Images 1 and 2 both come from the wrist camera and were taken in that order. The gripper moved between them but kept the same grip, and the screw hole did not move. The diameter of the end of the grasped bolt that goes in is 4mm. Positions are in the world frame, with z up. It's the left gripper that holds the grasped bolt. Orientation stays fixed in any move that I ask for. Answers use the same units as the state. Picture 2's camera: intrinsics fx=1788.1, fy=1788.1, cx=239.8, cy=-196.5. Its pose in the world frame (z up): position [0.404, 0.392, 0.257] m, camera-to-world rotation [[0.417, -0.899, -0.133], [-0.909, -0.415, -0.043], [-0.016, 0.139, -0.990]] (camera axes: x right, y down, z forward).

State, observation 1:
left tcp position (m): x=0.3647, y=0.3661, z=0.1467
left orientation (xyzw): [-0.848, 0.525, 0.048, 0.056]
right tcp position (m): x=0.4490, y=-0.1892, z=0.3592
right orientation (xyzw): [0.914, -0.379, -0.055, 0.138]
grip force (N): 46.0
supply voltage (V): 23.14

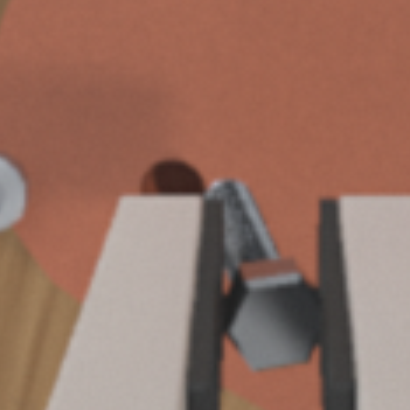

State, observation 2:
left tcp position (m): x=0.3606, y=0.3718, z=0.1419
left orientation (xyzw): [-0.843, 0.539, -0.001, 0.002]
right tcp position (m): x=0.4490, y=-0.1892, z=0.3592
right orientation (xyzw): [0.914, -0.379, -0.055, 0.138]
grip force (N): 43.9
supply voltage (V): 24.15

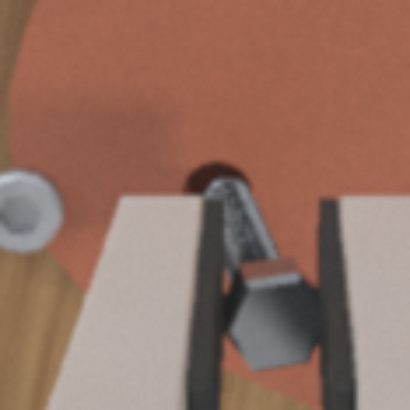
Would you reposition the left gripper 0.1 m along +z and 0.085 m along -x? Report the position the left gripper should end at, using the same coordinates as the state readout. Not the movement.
x=0.2756, y=0.3718, z=0.2419
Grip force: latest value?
43.9 N
